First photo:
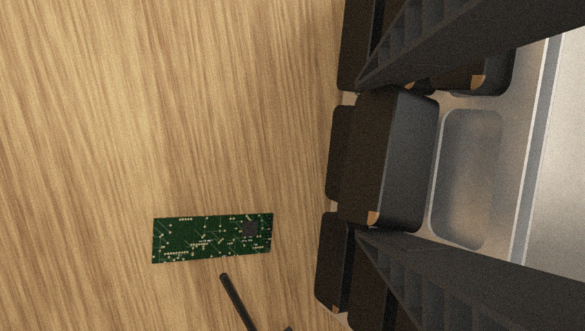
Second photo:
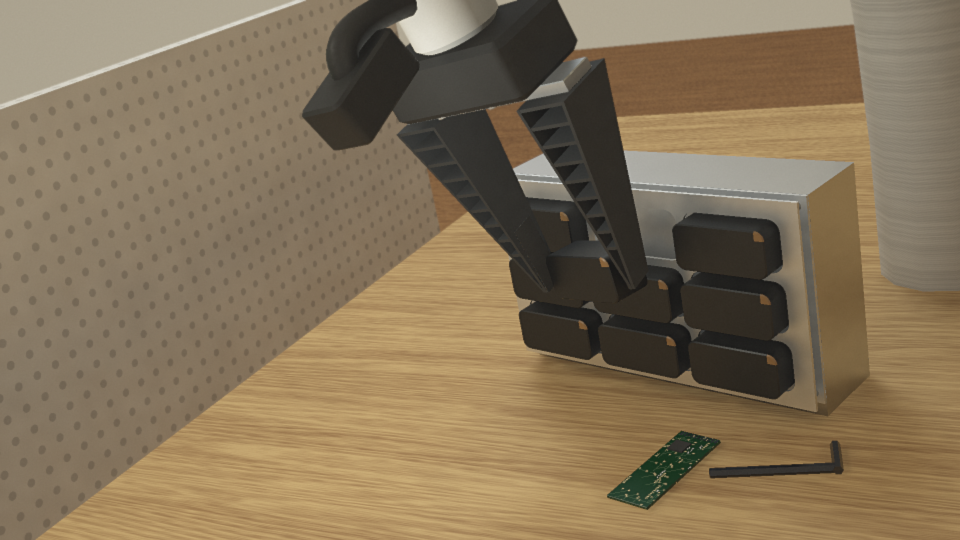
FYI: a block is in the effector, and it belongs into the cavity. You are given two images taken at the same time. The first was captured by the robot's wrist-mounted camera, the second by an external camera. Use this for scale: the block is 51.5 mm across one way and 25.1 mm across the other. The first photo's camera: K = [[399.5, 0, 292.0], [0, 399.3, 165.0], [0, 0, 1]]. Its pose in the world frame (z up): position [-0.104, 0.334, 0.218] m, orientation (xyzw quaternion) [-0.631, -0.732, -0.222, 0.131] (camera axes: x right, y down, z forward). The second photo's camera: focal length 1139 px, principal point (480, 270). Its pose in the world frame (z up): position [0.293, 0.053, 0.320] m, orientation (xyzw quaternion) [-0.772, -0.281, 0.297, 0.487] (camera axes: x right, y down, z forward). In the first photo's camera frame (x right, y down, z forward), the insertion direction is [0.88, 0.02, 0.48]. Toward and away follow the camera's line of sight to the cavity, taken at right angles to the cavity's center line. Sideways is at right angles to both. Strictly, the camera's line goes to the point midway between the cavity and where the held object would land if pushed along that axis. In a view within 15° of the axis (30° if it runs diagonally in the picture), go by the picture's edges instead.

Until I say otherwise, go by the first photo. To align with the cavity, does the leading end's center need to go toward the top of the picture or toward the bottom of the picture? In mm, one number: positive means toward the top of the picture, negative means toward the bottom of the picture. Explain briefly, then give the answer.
Leading end at (408, 165), cavity at (461, 177)
Gap along the axis ≈ 19.8 mm
Pushed straight in, it lands at (442, 166)
Its miss has a component of 10.7 px toward the top of the picture
Scale that way ≈ 2.45 px/mm
Offset = 10.7 / 2.45 = 4.4 mm
=> -4.4
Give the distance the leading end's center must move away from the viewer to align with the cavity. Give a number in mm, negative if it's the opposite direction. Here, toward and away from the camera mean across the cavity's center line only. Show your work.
The first photo: leading end at (408, 165), cavity at (461, 177)
The second photo: leading end at (610, 262), cavity at (634, 231)
Let g be the gap along the axis, d the offset away from the first photo's camera, and s the offset downward in the first photo
s ≈ -4.4 mm
In the first photo it looks 19.6 mm out along the axis: 0.62 g + 0.79 d + 0.02 s = 19.6
In the second photo it looks 7.2 mm across the axis (down is positive): 0.93 d + 0.37 s = 7.2
Solving: g = 19.7 mm, d = 9.5 mm
=> -9.5
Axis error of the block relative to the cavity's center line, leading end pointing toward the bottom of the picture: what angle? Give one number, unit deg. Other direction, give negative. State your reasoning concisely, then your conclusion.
Leading end at (408, 165)
20 mm back along its center line: (368, 154)
If it were straight, that would be at (368, 164)
The difference has a component of 9.8 px toward the top of the picture
At about 2.69 px/mm, that's 9.8 / 2.69 = 3.6 mm
Its tail end leans asin(3.6 / 20) = 10° that way, so its leading end points toward the bottom of the picture
=> 10
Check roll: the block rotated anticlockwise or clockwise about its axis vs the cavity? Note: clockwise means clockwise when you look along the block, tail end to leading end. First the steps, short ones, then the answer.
Across its leading end, its midline runs from (398, 228) to (417, 104)
Matched to the cavity, that would run from (391, 226) to (425, 103)
So it's rolled about 9° anticlockwise
=> anticlockwise
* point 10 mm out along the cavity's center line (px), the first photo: (444, 177)
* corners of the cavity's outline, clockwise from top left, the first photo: (443, 107), (506, 110), (482, 256), (425, 233)
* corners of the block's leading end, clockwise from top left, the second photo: (573, 240), (636, 242), (649, 285), (586, 281)
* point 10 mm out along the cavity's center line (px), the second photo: (623, 238)
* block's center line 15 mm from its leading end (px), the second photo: (589, 274)
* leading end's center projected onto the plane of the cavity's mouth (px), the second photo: (632, 248)
